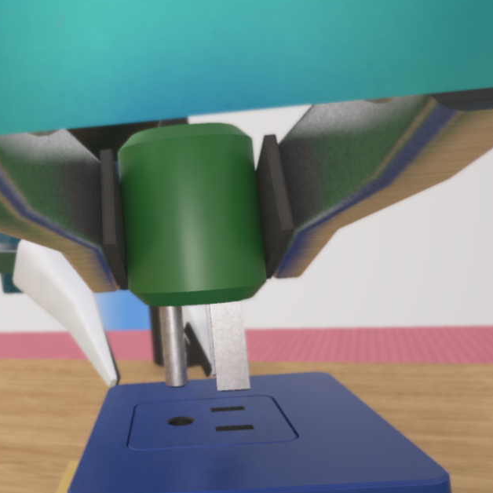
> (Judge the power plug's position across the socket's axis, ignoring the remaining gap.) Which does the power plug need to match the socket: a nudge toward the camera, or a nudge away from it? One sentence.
It needs a nudge away from the camera.
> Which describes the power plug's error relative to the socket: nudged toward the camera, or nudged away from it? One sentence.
It's nudged toward the camera.
